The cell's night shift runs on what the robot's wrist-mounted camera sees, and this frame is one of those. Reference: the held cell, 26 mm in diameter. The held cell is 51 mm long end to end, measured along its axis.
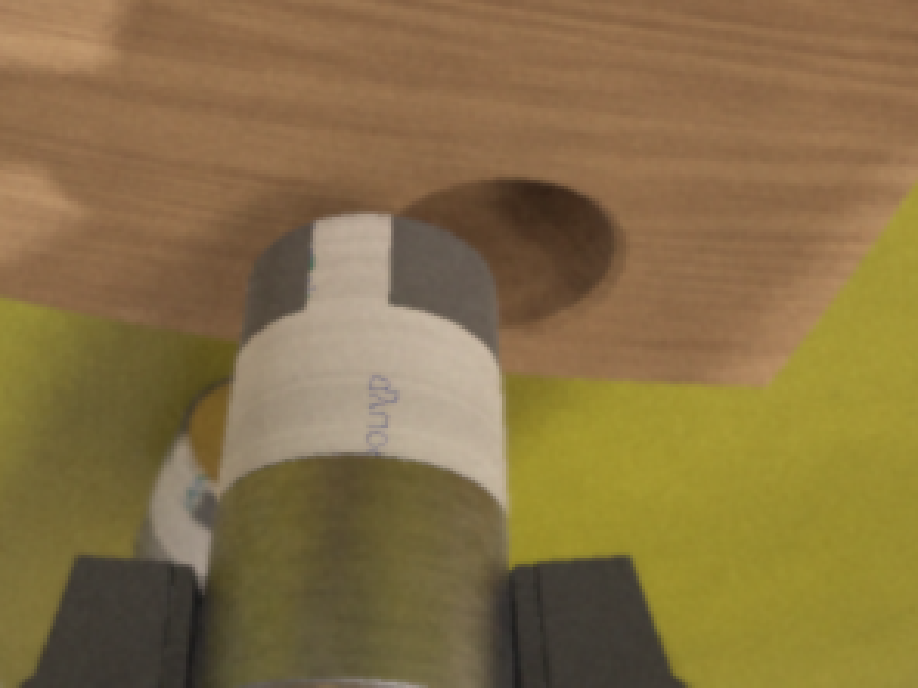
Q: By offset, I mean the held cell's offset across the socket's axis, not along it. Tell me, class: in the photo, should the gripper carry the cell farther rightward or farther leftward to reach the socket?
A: It should carry it farther rightward.
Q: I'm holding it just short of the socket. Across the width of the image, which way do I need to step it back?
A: To the right.
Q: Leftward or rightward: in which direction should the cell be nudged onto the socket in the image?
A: Rightward
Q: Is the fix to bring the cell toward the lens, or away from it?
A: Away from the lens, 10 mm.
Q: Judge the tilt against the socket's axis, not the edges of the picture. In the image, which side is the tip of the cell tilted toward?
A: Right
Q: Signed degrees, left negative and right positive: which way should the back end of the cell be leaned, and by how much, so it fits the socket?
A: +2°
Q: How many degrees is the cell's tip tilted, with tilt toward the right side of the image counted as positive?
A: 2°
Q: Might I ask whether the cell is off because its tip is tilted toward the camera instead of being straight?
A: No
